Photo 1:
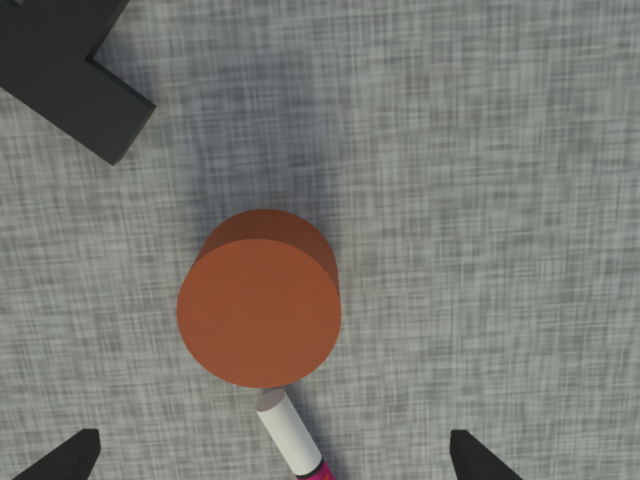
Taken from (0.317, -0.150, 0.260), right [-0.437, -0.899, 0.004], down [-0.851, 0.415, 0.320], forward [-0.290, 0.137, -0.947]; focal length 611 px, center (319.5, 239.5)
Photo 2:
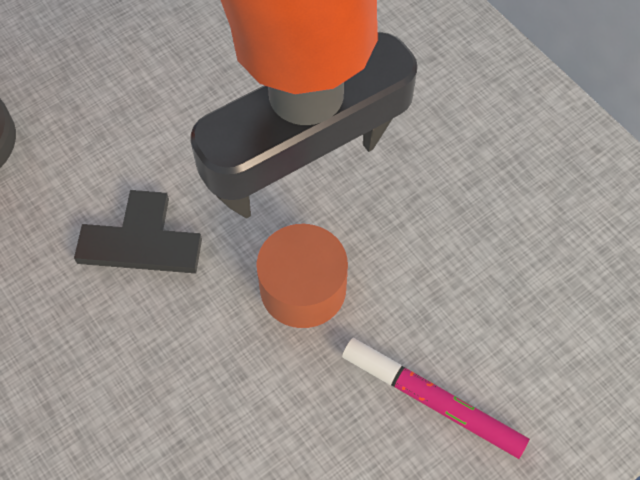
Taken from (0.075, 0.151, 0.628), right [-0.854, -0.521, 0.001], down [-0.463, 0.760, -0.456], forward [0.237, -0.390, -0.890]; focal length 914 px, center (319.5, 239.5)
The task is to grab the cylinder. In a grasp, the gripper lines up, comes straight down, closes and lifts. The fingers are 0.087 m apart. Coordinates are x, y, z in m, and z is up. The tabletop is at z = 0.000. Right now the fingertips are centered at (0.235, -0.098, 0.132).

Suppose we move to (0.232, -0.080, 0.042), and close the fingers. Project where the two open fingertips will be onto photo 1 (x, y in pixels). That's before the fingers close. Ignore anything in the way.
(141, 318) and (362, 318)

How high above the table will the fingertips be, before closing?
0.042 m

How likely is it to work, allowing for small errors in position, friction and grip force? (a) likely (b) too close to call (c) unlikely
b
